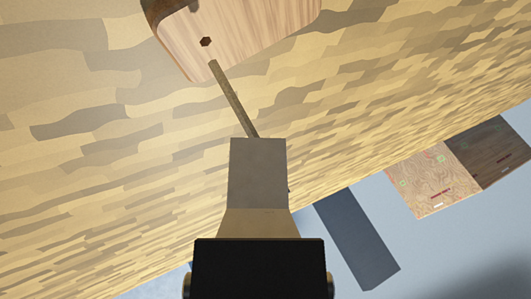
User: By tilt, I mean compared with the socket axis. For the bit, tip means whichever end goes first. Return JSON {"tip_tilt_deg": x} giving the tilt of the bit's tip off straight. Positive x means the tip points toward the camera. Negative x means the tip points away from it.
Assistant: {"tip_tilt_deg": 10}
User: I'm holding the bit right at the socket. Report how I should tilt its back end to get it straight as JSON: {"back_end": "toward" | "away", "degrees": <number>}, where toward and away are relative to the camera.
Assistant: {"back_end": "toward", "degrees": 10}
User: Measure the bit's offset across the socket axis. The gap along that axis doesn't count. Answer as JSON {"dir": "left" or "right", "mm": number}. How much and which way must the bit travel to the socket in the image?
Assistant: {"dir": "right", "mm": 1.5}
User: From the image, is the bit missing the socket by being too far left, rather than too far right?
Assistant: Yes
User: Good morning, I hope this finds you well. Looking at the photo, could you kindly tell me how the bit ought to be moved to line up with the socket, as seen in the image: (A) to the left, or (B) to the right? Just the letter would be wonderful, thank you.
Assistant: B
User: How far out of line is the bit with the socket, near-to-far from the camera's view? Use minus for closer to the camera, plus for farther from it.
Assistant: -2.6 mm
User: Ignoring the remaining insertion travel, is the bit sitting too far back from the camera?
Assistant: No.
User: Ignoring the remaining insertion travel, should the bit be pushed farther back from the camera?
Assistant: Yes.
